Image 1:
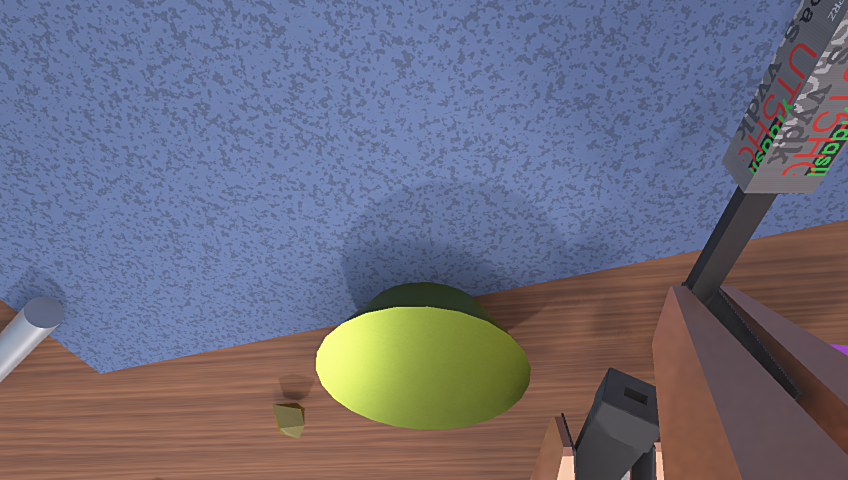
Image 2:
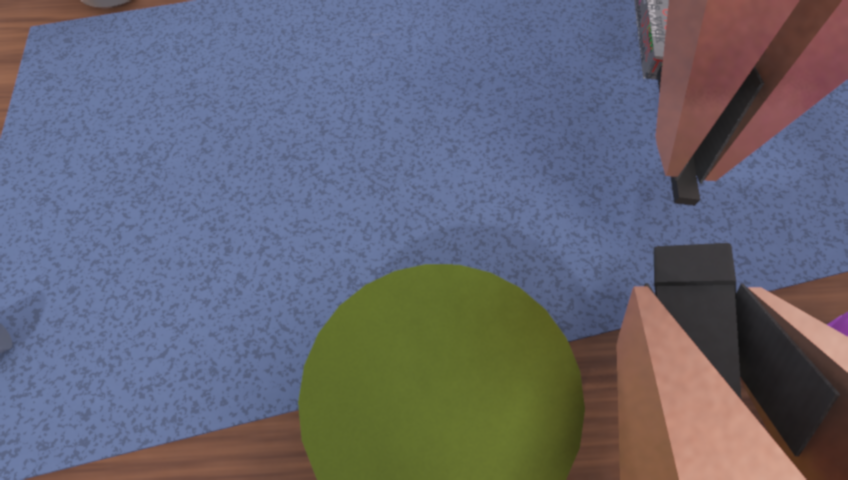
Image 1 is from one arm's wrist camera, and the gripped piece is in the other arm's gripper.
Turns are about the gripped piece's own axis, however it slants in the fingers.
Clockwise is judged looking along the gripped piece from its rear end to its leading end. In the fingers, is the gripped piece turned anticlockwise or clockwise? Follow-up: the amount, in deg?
Anticlockwise, 24°
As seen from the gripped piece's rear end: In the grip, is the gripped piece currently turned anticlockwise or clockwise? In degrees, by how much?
Anticlockwise, 24°
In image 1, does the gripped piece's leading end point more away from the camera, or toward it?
Toward
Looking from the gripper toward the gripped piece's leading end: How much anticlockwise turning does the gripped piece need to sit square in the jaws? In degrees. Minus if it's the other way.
-24
